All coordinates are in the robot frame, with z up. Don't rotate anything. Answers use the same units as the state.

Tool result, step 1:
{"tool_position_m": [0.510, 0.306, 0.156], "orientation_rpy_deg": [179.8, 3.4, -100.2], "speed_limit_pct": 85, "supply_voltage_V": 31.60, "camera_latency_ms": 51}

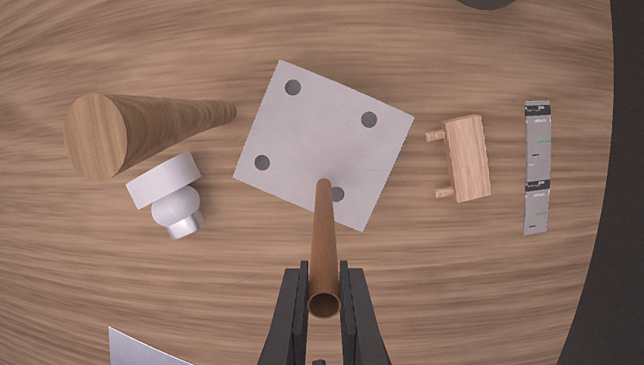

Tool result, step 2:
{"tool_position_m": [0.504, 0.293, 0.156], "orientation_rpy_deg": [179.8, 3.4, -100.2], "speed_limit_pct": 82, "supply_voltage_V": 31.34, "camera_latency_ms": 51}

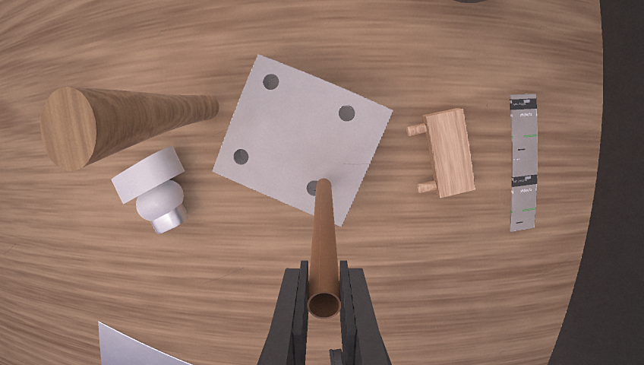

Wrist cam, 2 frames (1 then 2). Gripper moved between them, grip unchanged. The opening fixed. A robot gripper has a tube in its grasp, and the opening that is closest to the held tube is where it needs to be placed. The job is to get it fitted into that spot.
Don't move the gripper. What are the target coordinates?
[0.504, 0.293, 0.156]

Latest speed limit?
82%
